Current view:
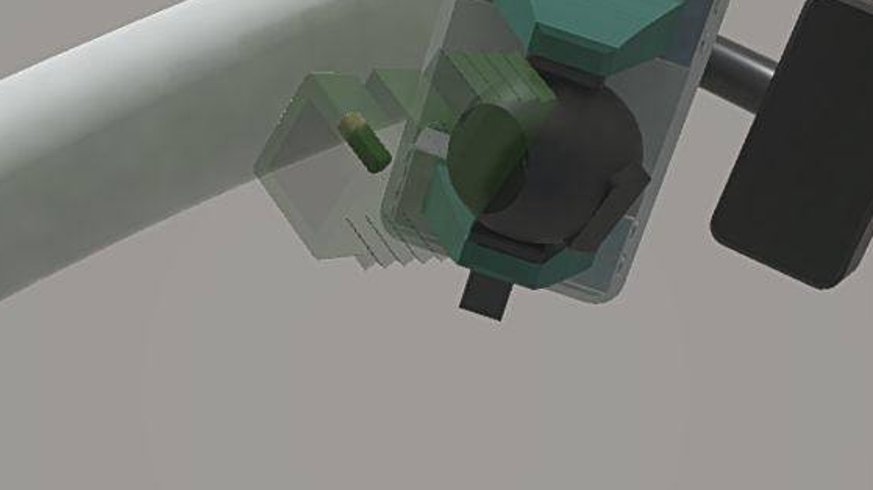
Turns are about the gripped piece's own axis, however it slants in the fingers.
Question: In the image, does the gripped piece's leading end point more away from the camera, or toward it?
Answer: Toward
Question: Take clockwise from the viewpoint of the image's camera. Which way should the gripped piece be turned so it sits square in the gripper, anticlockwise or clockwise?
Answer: Anticlockwise
